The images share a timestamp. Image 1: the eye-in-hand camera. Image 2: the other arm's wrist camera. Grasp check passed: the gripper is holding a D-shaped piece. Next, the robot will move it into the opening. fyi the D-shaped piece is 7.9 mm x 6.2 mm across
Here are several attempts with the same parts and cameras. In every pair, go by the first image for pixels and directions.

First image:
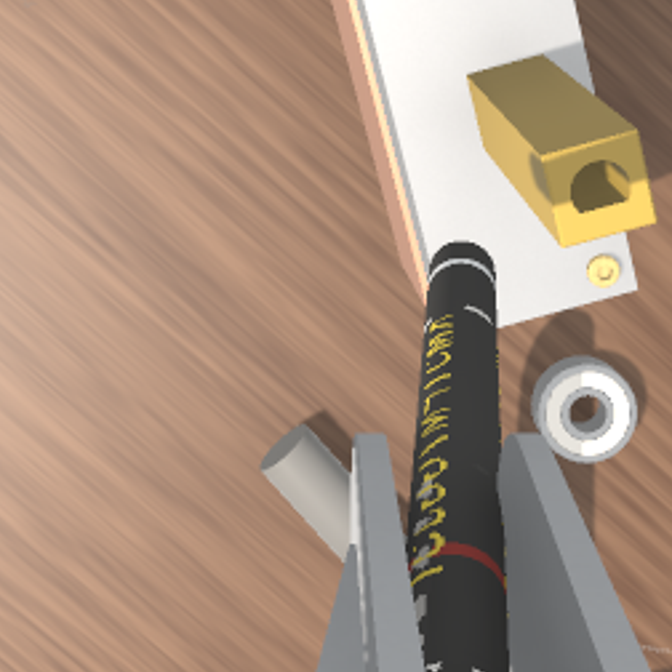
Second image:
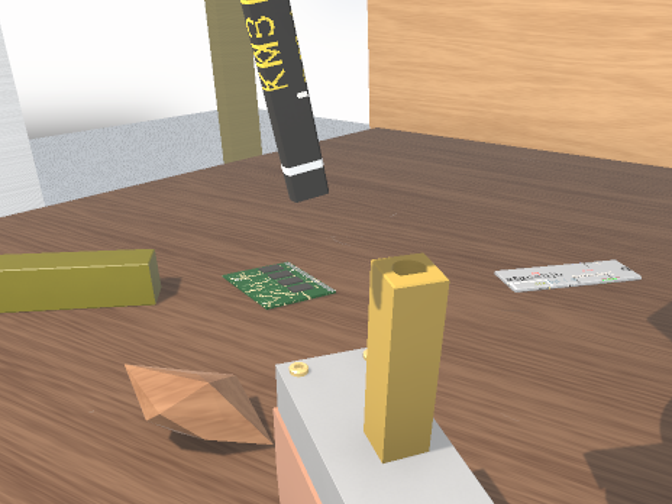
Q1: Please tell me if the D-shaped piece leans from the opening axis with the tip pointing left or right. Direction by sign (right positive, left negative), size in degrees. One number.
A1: +11

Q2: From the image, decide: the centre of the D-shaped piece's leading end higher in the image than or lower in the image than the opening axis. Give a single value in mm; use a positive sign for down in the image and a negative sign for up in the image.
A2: +4.0

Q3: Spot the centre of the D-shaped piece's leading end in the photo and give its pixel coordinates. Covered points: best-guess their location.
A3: (462, 271)

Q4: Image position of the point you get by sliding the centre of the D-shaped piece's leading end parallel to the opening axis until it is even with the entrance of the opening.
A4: (435, 222)

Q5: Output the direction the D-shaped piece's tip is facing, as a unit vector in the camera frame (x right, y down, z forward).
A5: [0.13, -0.22, 0.97]

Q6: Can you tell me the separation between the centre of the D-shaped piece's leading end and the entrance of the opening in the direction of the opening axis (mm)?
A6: 18.9

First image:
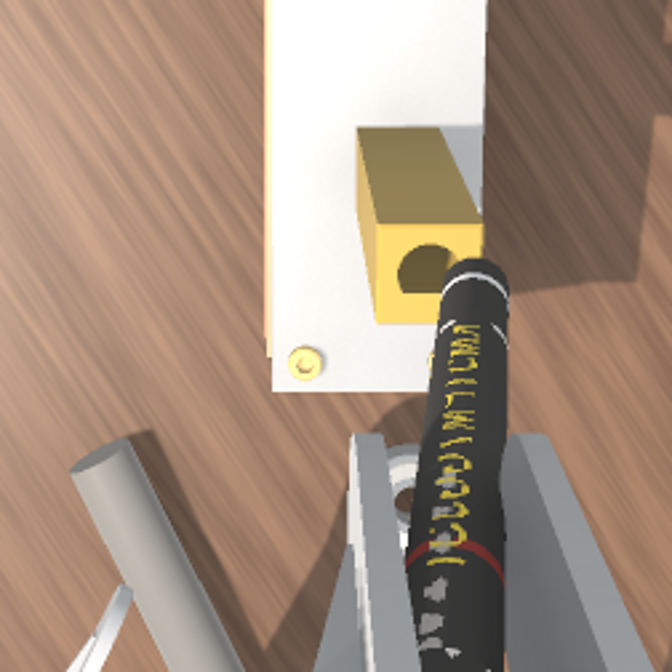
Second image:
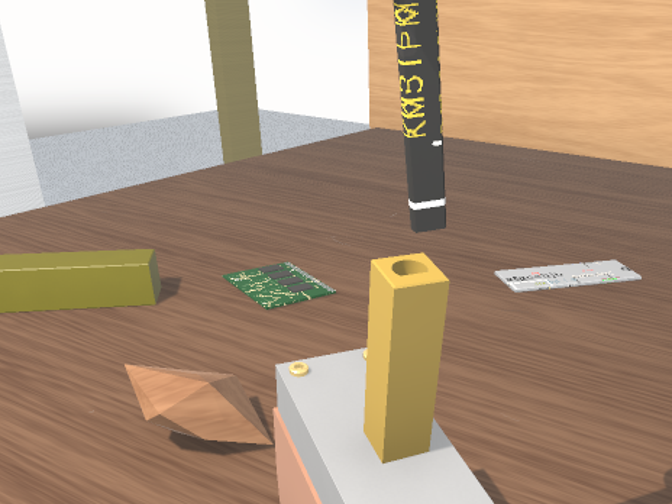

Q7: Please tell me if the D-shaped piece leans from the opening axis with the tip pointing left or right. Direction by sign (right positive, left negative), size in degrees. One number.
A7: +9

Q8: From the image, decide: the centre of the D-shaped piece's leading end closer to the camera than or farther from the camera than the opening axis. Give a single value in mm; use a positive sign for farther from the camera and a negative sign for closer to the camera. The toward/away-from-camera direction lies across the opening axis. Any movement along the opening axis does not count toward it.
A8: 0.0

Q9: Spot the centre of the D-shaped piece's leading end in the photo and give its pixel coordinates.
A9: (475, 288)

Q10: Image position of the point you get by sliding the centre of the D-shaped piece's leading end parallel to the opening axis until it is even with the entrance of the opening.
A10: (466, 263)

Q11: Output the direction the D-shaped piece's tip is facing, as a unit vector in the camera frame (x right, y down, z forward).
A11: [0.16, -0.19, 0.97]

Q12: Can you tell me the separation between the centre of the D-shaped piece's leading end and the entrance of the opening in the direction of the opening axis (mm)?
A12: 9.1
